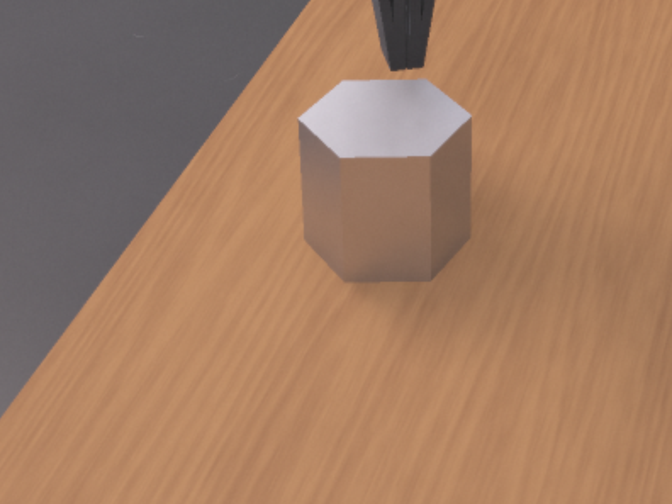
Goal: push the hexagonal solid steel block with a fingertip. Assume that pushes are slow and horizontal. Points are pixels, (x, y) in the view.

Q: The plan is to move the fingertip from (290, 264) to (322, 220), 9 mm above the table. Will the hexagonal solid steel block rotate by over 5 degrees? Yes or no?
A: Yes

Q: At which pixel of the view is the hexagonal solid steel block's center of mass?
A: (386, 179)

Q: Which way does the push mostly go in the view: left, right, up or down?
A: up
